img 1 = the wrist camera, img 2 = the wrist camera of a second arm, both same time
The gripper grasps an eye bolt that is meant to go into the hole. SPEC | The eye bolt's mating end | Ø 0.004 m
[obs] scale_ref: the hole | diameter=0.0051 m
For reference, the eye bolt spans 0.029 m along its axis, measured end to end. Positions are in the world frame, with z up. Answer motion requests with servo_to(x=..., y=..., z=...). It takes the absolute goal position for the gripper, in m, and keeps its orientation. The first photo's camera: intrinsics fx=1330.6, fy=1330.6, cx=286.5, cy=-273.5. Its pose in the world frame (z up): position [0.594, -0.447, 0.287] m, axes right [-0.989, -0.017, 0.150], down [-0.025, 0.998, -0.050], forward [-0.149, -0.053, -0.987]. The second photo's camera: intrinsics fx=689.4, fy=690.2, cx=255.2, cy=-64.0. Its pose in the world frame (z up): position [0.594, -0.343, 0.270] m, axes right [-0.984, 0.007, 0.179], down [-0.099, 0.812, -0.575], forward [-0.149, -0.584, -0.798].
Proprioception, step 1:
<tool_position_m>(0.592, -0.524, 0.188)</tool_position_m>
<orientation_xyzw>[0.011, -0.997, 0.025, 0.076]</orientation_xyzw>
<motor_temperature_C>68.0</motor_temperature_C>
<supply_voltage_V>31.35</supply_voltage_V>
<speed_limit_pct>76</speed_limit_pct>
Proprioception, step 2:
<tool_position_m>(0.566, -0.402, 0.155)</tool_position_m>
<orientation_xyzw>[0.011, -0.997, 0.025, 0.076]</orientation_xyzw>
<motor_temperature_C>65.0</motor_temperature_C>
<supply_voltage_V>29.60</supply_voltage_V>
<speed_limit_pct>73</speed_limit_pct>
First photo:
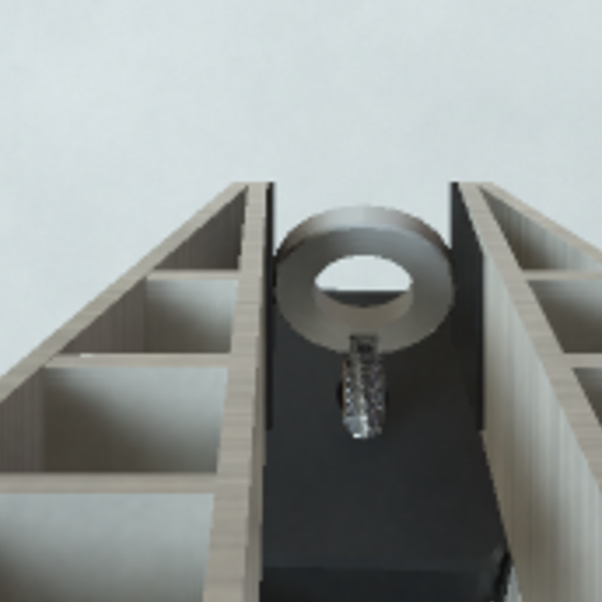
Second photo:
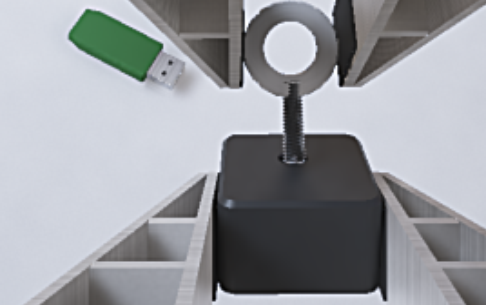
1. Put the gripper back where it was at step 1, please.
servo_to(x=0.592, y=-0.524, z=0.188)
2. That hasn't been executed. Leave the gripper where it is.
servo_to(x=0.566, y=-0.402, z=0.155)
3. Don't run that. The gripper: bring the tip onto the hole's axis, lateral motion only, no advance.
servo_to(x=0.566, y=-0.404, z=0.153)
